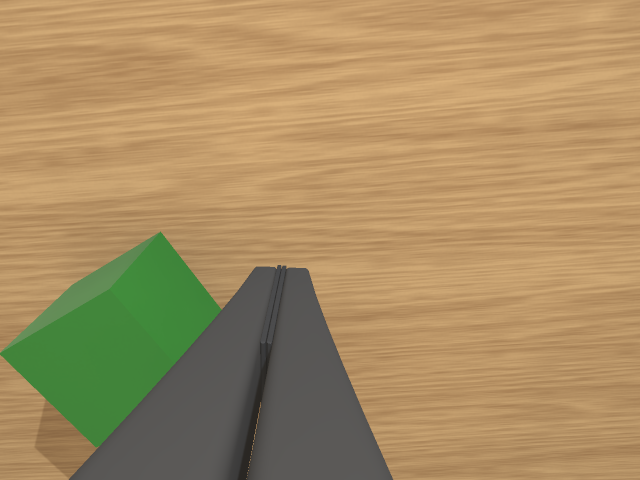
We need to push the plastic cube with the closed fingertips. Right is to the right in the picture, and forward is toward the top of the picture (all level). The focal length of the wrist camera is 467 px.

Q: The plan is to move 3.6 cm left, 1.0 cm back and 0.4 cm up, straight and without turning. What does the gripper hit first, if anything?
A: The plastic cube
